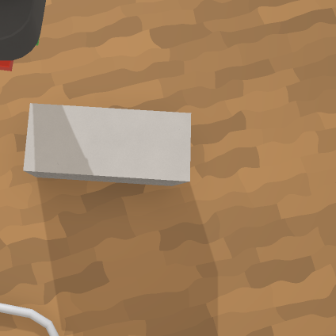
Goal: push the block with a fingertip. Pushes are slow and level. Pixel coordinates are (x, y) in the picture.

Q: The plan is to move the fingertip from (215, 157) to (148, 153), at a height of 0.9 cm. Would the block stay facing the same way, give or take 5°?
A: Yes.
